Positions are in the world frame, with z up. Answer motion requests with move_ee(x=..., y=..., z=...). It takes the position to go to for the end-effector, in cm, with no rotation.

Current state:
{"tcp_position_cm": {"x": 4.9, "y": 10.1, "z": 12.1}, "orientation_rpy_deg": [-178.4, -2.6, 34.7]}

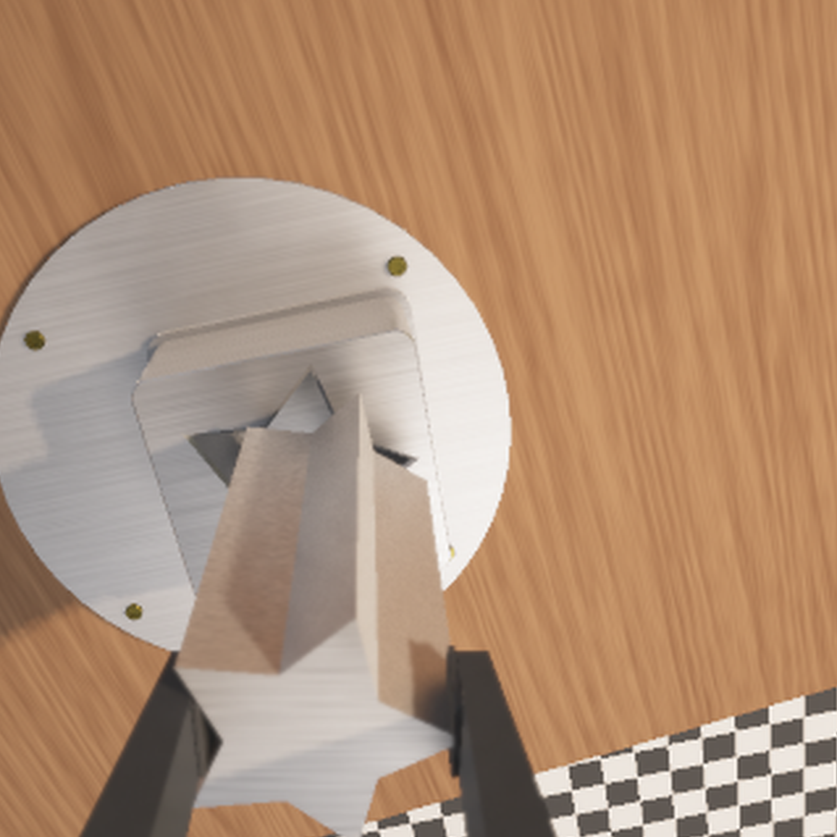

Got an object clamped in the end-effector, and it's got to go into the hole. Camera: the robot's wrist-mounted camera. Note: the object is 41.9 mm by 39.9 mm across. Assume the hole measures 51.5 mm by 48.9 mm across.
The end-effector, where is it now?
{"x": 4.9, "y": 10.1, "z": 12.1}
